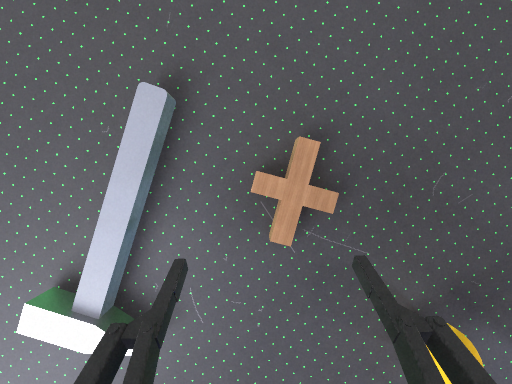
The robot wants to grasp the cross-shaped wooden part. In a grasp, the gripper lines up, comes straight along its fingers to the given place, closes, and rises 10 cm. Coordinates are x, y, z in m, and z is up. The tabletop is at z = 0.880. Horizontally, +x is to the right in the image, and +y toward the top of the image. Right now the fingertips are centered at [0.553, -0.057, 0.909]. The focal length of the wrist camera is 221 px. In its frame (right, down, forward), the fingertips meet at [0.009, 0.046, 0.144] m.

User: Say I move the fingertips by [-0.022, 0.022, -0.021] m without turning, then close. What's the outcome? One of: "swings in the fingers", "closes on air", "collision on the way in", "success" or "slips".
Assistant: slips

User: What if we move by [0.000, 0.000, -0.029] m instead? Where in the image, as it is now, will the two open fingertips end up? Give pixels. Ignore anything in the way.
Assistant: [198, 249] and [336, 246]

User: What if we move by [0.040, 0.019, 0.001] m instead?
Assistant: [249, 236] and [417, 233]

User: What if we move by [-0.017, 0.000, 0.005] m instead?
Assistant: [158, 267] and [330, 264]

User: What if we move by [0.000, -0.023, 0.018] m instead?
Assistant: [178, 314] and [365, 310]

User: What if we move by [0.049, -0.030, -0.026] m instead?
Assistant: [260, 287] and [398, 284]

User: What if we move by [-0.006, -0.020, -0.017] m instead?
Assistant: [186, 280] and [333, 277]
